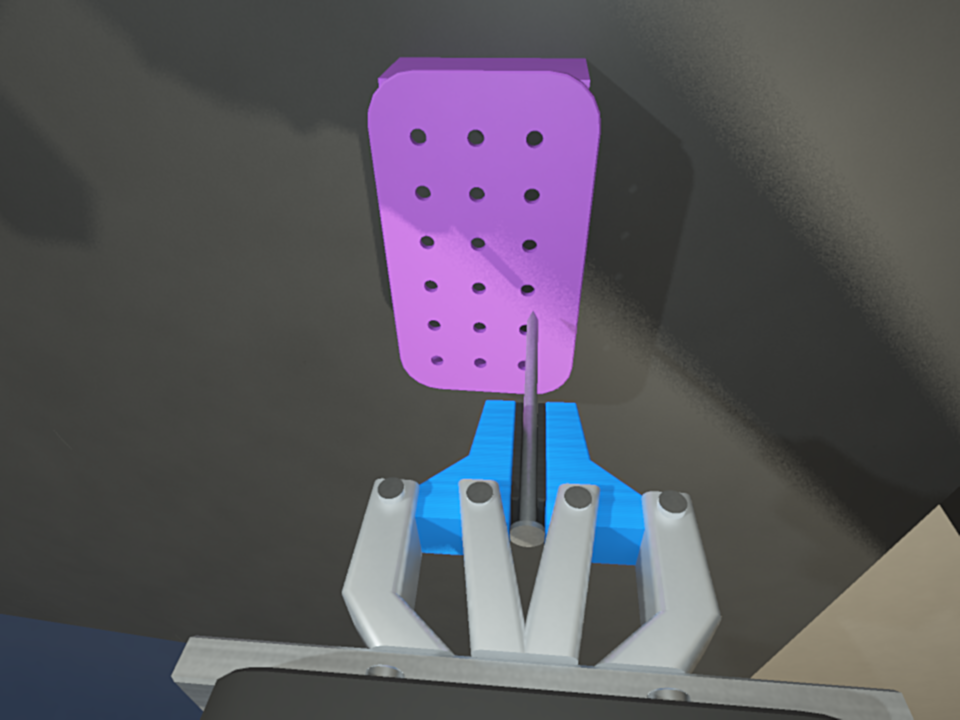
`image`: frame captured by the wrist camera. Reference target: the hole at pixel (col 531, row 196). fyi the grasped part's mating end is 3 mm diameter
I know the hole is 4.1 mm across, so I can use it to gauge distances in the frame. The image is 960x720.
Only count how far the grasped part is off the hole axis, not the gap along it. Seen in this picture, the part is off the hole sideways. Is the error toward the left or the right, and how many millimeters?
Toward the right, 2.3 mm
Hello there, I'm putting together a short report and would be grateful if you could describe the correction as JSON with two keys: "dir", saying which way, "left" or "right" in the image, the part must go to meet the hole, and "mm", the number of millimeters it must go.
{"dir": "left", "mm": 2.3}
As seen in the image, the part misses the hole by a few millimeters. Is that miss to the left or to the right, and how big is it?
To the right, 2.3 mm
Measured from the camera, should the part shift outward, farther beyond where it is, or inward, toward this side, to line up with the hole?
Inward
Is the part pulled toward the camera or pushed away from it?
pushed
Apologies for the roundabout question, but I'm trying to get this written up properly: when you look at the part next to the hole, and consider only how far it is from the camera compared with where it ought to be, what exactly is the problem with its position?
It's too far from the camera
